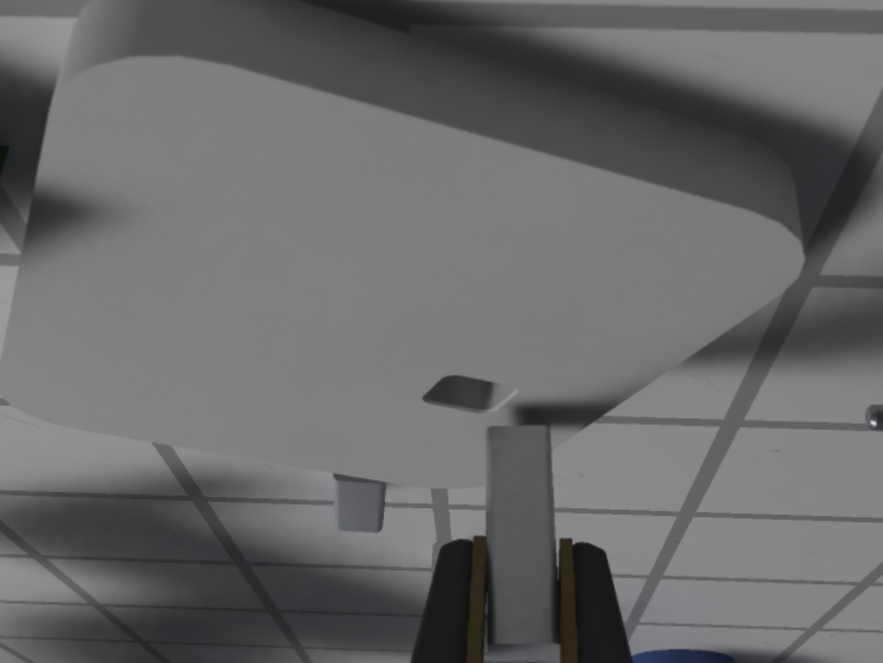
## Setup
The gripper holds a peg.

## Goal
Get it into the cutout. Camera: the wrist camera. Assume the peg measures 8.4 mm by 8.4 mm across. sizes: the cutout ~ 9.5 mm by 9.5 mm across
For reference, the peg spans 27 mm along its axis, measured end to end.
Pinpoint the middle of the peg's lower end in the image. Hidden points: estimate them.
[517, 439]
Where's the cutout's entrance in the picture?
[469, 395]
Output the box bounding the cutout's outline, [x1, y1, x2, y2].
[420, 374, 520, 414]
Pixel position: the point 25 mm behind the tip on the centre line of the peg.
[523, 639]
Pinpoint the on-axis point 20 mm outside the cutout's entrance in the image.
[463, 554]
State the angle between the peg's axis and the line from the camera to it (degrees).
66 degrees
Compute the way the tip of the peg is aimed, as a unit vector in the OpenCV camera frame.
[0.00, -0.82, 0.57]
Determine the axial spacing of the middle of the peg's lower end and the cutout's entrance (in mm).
3.2 mm
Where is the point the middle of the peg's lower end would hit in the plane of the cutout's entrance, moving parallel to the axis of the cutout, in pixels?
[517, 416]
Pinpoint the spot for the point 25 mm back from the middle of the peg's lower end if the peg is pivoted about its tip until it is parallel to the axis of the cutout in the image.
[514, 641]
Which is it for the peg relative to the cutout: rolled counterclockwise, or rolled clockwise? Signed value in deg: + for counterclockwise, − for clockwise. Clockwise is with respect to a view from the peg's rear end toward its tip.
25
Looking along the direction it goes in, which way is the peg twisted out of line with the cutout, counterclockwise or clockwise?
It's twisted 25° counterclockwise out of line.
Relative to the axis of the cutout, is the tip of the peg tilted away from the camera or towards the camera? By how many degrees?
away, 3 degrees
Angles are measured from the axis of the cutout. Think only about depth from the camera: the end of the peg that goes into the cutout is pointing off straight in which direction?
Away from the camera
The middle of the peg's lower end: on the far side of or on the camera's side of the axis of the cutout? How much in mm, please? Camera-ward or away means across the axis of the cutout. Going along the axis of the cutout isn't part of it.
far side, 6.6 mm
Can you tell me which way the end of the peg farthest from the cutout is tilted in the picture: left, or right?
Right
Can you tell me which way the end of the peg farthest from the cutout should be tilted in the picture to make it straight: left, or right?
Left
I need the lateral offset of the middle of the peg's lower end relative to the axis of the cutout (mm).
9.1 mm
